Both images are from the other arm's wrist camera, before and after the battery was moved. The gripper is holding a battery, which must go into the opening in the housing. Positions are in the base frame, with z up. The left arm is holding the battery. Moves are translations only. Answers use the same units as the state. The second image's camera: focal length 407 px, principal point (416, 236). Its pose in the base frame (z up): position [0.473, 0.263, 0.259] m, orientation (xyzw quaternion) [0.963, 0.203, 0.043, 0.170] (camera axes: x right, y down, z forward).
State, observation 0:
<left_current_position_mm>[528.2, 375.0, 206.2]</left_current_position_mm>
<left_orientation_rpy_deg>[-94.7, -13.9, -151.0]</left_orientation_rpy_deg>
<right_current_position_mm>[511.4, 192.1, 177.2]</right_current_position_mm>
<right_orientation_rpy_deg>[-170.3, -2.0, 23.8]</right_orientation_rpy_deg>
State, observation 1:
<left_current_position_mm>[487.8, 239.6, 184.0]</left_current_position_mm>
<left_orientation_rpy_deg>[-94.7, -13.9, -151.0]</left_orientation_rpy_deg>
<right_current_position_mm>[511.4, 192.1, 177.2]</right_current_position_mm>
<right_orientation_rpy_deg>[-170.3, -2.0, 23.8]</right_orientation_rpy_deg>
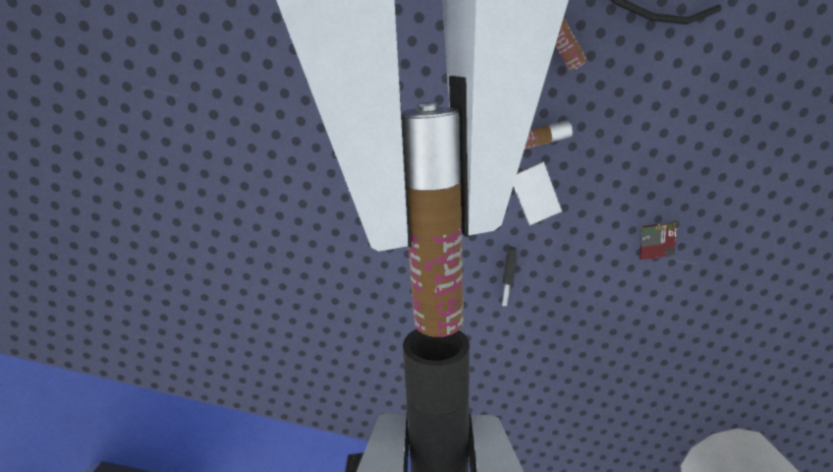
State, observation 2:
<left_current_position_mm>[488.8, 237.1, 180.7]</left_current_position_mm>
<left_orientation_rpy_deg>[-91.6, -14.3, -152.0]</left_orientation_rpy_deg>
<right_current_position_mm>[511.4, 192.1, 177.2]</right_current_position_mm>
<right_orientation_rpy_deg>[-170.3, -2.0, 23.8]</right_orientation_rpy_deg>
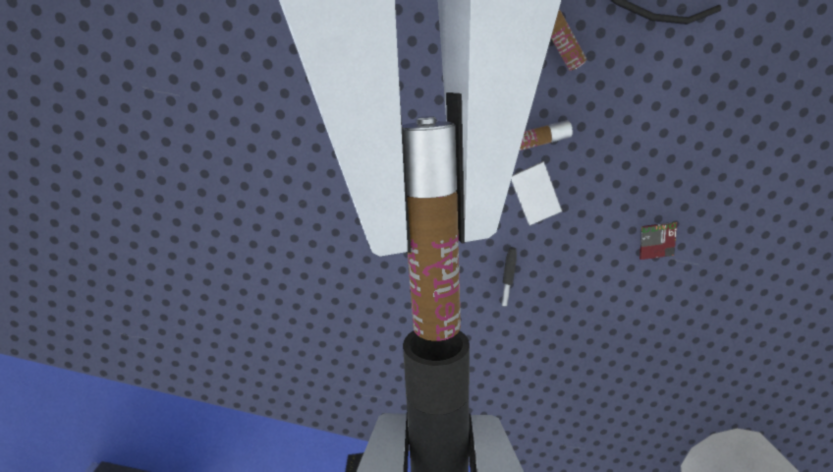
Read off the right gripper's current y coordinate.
192.1 mm
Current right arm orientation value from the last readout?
[-170.3, -2.0, 23.8]
